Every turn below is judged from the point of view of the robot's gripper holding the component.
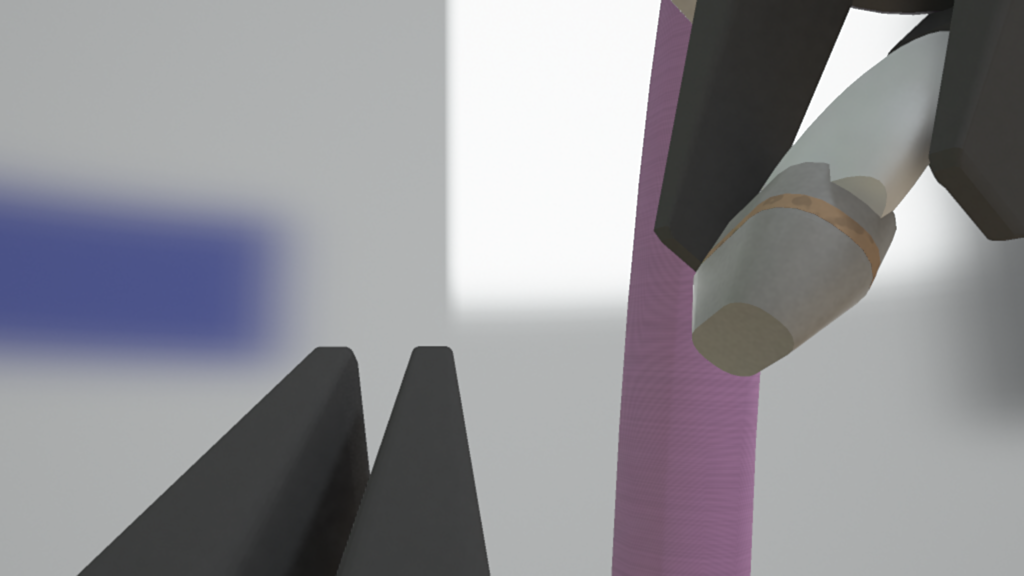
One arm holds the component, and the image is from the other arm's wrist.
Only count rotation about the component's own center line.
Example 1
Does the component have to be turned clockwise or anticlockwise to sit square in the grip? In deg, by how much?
Anticlockwise, 24.5°

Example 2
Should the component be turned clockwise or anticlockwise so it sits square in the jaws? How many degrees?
Anticlockwise, 24.5°
